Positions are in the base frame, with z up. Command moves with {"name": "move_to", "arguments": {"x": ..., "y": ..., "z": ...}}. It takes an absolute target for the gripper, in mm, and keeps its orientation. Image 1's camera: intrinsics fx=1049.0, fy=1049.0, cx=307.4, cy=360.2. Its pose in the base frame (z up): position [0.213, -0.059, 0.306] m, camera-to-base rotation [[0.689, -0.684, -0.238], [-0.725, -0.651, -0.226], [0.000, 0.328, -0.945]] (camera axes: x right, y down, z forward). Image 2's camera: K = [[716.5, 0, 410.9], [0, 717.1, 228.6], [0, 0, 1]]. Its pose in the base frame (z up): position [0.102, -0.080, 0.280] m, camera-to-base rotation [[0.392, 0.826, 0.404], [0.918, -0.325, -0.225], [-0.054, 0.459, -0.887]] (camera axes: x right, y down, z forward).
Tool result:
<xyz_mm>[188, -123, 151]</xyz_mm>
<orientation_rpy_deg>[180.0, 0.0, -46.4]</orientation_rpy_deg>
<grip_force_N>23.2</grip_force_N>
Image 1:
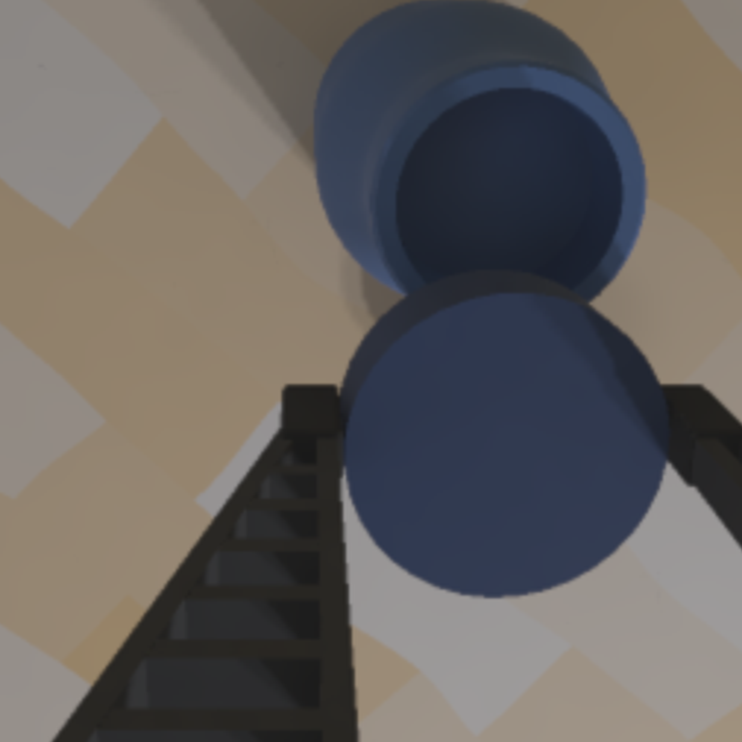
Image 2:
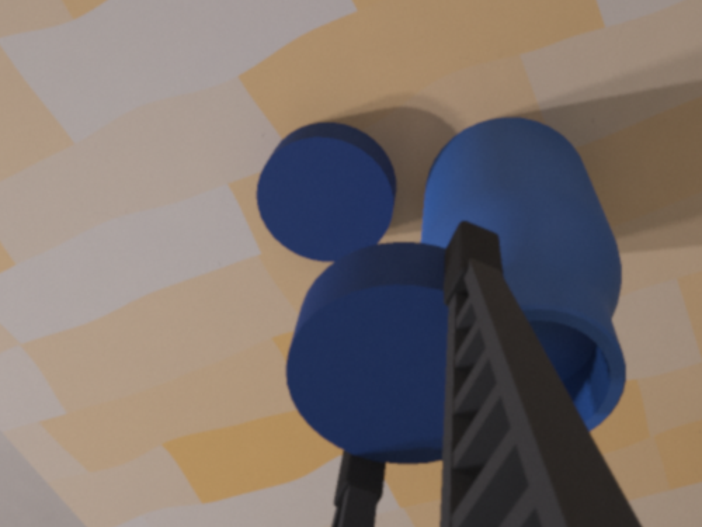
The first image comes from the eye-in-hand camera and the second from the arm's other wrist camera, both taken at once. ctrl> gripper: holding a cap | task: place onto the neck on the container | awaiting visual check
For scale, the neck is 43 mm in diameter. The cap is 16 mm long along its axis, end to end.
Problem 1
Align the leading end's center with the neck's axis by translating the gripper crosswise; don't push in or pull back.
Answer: {"name": "move_to", "arguments": {"x": 214, "y": -101, "z": 151}}
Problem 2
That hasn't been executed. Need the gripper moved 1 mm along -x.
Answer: {"name": "move_to", "arguments": {"x": 187, "y": -123, "z": 151}}
